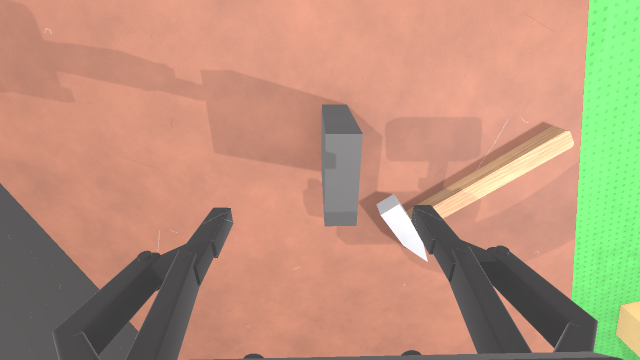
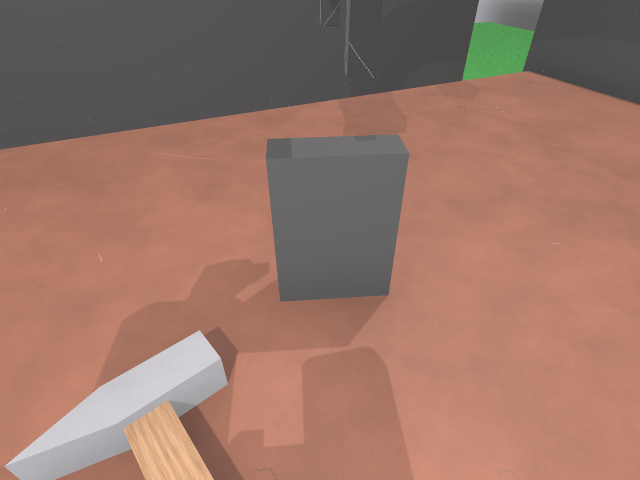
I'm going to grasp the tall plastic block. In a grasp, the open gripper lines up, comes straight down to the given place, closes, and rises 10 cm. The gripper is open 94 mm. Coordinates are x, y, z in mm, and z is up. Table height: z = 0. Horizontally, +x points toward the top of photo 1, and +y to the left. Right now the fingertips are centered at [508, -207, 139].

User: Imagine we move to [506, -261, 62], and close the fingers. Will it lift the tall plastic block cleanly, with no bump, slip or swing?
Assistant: No.
